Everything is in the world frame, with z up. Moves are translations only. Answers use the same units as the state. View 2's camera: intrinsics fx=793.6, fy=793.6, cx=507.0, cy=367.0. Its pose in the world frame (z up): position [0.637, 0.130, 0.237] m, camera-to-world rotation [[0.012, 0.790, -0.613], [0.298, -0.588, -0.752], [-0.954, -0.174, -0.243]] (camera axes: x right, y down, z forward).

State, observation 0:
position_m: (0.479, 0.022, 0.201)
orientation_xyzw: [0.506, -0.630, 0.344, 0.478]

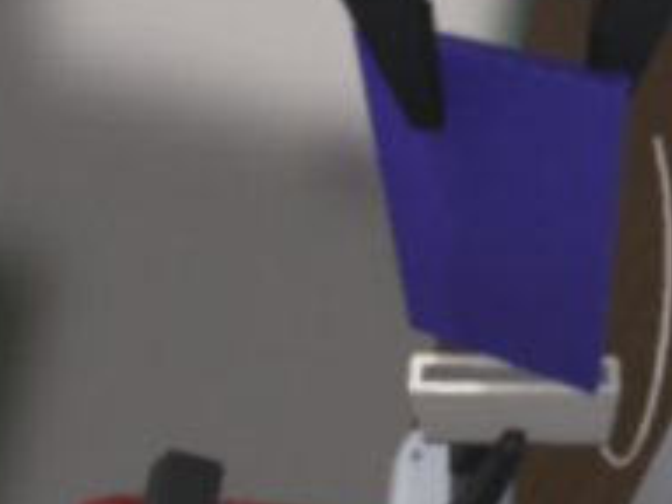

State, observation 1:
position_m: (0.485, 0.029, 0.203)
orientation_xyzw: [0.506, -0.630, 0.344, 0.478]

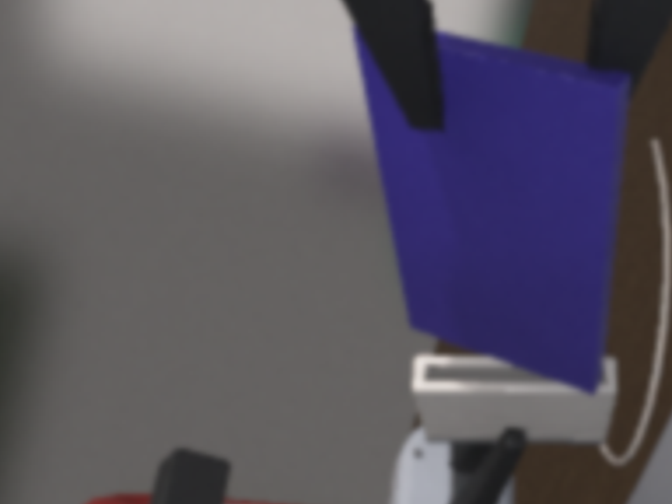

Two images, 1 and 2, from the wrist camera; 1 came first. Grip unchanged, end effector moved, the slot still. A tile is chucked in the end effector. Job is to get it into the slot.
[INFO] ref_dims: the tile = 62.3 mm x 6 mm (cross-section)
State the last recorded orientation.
[0.506, -0.630, 0.344, 0.478]
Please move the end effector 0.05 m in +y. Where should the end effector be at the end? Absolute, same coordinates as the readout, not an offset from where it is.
(0.485, 0.079, 0.203)
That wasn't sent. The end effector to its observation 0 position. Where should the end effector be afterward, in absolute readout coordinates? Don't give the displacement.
(0.479, 0.022, 0.201)
